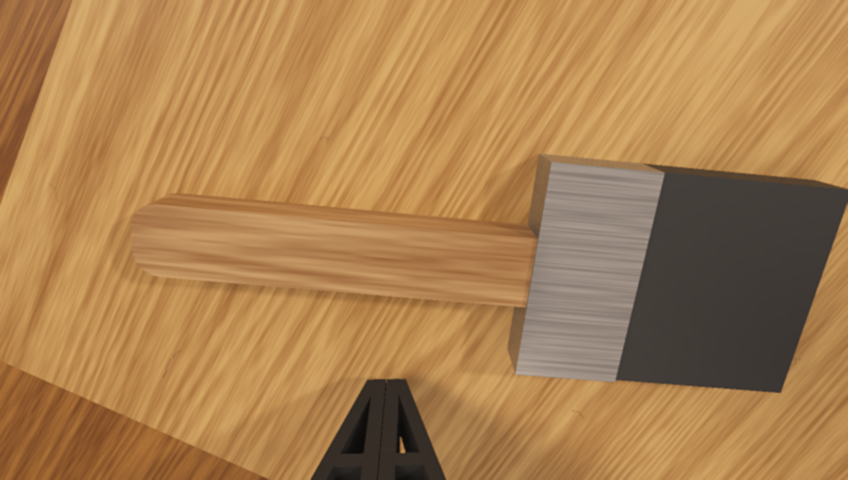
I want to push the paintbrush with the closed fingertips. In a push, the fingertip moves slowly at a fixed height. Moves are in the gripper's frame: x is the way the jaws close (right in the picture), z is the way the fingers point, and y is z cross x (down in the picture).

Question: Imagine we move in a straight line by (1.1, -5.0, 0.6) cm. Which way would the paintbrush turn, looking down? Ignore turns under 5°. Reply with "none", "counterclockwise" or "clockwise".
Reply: clockwise

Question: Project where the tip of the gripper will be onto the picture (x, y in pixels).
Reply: (424, 219)

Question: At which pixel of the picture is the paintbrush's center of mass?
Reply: (550, 267)
